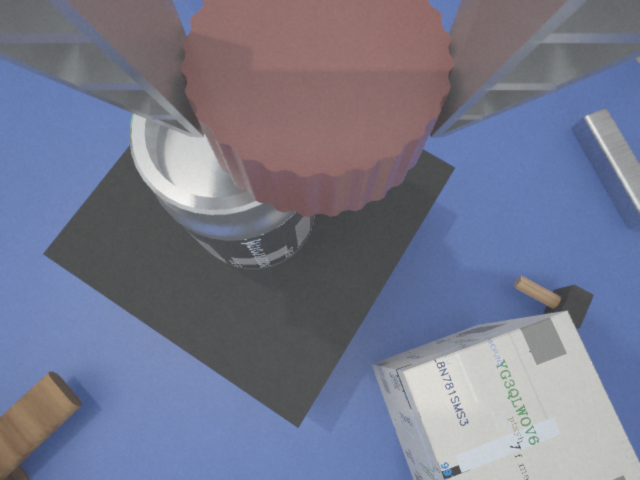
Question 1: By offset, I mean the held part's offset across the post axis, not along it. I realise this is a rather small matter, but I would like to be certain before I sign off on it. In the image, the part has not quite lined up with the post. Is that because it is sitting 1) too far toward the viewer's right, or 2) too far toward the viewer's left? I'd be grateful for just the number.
1

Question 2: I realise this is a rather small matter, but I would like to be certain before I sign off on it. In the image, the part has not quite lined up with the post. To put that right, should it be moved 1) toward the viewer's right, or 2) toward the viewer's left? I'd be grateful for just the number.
2

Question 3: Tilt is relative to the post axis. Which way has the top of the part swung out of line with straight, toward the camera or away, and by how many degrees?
Away from the camera, 3°

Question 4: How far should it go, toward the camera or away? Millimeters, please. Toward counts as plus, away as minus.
-6.4 mm
